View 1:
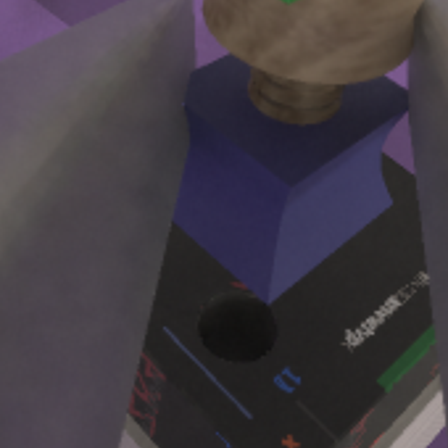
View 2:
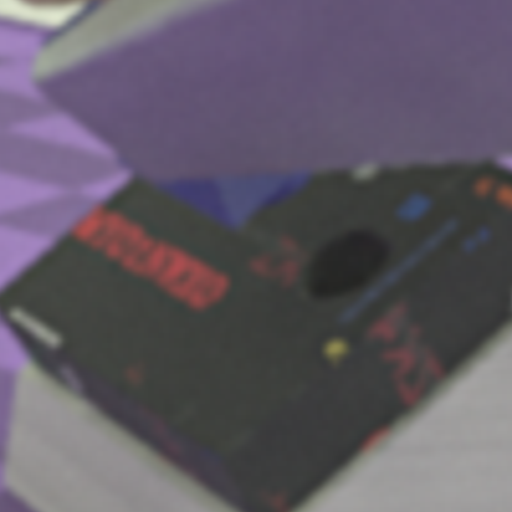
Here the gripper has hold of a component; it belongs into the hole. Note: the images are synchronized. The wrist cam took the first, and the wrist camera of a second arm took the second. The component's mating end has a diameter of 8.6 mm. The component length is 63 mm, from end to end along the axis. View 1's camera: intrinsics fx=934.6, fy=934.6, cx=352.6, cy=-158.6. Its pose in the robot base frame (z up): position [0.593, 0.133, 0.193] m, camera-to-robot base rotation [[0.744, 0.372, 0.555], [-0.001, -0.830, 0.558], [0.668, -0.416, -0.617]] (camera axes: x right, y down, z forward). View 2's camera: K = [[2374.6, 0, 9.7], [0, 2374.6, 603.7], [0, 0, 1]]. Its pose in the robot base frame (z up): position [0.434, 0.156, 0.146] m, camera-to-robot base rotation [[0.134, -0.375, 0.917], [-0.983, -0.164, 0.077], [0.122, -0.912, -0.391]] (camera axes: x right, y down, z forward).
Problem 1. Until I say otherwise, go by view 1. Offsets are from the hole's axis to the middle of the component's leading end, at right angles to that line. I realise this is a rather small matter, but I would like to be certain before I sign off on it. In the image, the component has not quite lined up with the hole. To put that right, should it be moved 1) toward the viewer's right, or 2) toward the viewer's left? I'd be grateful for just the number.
2
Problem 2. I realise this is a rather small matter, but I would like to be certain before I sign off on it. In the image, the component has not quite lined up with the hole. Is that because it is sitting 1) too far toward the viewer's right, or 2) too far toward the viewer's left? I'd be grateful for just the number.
1
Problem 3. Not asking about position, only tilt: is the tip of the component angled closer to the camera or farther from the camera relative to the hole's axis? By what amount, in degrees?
0°
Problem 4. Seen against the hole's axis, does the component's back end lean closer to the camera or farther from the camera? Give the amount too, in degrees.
0°
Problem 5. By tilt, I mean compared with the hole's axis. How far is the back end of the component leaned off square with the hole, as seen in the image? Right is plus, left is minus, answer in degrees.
-3°
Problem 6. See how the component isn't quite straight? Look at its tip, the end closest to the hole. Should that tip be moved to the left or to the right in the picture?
Left
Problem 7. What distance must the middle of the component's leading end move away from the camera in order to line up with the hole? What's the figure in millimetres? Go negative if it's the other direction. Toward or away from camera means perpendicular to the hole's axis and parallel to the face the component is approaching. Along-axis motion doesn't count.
-2.4
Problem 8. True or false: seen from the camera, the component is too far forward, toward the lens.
False
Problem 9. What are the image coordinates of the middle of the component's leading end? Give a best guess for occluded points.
(265,242)
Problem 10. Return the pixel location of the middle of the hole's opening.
(237,325)
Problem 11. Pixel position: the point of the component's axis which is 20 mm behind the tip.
(291,108)
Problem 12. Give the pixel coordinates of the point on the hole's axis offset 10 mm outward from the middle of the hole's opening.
(253,265)
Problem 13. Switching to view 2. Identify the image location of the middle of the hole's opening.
(343,263)
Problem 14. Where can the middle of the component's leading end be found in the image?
(276,176)
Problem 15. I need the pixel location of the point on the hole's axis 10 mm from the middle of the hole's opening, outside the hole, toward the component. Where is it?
(301,189)
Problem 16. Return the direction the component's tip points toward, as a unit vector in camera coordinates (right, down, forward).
[0.51, 0.60, 0.62]
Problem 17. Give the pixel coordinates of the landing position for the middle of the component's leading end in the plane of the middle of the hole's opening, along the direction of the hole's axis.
(325,261)
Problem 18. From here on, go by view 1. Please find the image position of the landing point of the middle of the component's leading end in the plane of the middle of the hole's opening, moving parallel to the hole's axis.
(247,311)
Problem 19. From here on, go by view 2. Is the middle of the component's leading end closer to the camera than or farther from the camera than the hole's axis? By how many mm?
2.1 mm farther
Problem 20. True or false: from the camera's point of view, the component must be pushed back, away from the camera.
False
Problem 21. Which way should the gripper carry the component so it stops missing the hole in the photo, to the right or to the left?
It should carry it to the right.
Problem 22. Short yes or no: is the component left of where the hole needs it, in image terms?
Yes
